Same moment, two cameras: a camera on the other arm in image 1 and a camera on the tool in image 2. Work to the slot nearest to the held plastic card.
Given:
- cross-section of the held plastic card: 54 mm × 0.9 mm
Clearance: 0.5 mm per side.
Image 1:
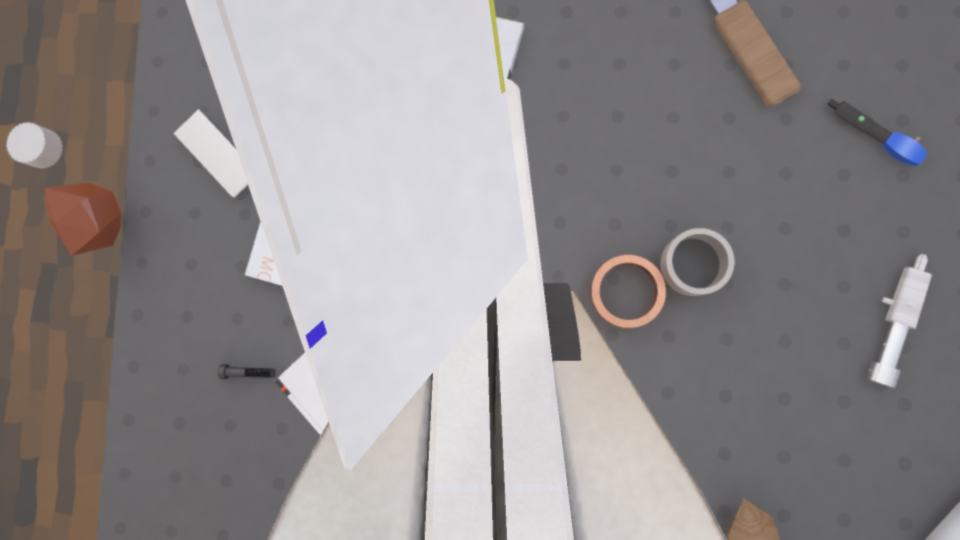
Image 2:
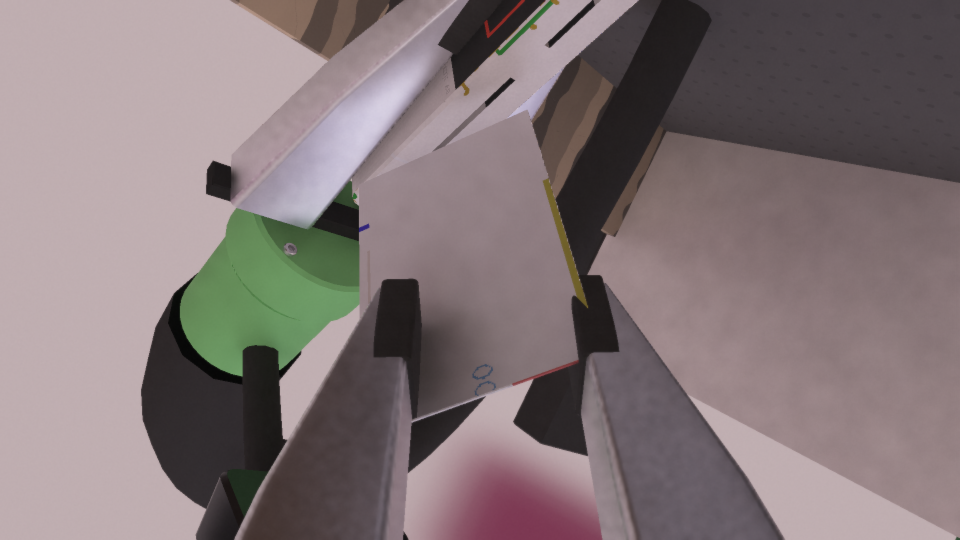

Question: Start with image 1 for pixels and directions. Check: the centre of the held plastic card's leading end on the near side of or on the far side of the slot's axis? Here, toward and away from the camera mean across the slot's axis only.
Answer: Far side
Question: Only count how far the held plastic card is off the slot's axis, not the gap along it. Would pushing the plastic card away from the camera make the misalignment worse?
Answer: Yes
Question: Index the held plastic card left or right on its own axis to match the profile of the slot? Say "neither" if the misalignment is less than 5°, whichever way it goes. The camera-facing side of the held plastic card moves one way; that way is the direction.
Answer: Right
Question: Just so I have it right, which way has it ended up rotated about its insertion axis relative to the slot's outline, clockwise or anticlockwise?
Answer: Clockwise
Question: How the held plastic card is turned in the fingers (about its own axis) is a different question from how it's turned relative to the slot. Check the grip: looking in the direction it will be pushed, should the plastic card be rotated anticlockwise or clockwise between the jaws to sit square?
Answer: It should be rotated clockwise between the jaws.
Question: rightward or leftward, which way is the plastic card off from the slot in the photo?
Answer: leftward
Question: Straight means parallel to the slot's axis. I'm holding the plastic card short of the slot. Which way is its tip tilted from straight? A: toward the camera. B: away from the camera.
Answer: A
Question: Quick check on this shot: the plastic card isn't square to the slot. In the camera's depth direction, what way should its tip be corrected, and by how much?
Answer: Away from the camera, 11°
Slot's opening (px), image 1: (494, 393)
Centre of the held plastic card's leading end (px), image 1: (452, 346)
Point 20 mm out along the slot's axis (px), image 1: (497, 302)
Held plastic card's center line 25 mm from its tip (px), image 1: (422, 198)
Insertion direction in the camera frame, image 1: [-0.01, 0.76, 0.65]
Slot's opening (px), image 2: (452, 136)
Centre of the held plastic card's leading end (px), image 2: (441, 148)
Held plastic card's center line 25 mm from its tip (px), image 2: (449, 204)
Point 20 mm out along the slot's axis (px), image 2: (459, 188)
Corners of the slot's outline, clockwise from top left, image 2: (398, 183), (509, 78), (514, 81), (403, 185)
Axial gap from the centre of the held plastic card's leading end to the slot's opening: 9.2 mm
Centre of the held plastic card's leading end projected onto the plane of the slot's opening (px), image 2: (438, 124)
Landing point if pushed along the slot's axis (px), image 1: (453, 385)
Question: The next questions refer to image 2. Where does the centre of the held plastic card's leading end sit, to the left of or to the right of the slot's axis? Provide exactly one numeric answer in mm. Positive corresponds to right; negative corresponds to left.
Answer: -3.7
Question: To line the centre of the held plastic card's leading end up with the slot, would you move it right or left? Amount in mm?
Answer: 3.7 mm right
